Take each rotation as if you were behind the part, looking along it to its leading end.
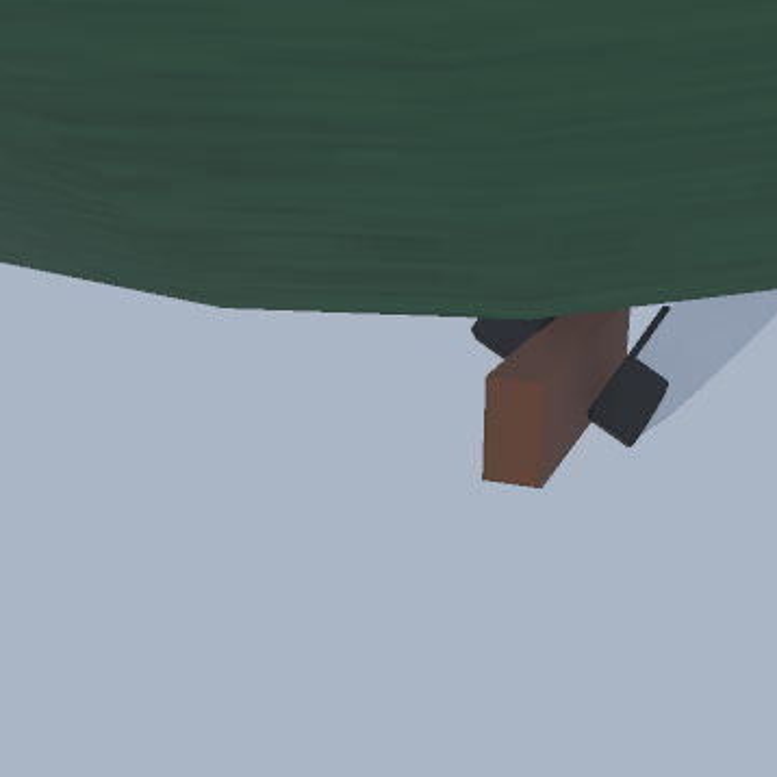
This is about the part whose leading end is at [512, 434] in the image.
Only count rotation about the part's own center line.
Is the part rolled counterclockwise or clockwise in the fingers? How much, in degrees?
clockwise, 28.9°
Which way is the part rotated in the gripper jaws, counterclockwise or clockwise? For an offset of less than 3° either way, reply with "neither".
clockwise
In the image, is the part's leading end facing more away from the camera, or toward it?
toward
